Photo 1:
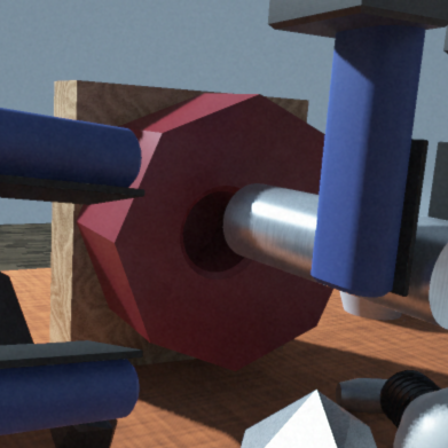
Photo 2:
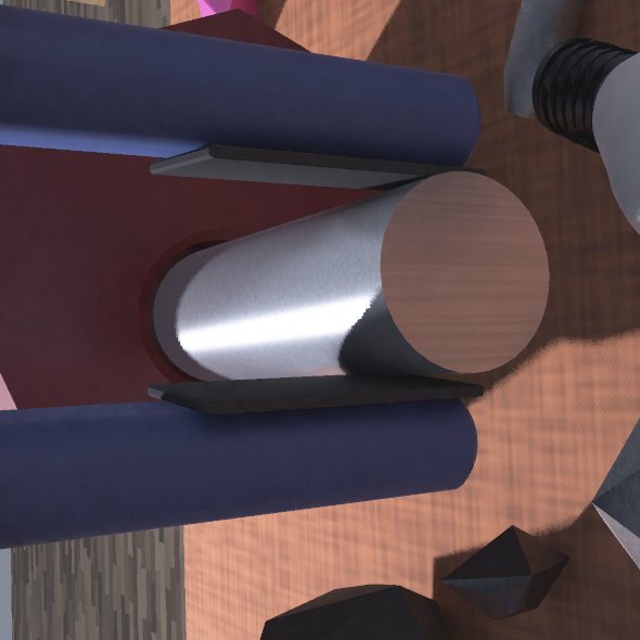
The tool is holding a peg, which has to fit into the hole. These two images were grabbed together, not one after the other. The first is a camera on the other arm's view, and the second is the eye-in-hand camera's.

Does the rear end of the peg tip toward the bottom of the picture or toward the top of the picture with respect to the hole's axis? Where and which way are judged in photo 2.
up

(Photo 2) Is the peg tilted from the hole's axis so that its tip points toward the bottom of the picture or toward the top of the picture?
down

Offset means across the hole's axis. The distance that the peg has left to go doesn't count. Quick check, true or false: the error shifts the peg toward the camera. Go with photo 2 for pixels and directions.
True

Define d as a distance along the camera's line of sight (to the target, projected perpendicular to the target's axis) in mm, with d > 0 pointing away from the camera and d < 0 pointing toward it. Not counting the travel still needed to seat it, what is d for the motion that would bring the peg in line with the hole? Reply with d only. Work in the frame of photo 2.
7.0
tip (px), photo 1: (253, 220)
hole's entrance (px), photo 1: (223, 233)
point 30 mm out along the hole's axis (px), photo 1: (275, 253)
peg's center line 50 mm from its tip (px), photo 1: (384, 256)
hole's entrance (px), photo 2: (225, 313)
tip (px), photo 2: (222, 315)
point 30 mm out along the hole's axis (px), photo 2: (297, 318)
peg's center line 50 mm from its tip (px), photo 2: (372, 288)
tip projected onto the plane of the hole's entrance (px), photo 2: (186, 312)
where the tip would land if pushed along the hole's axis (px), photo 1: (225, 211)
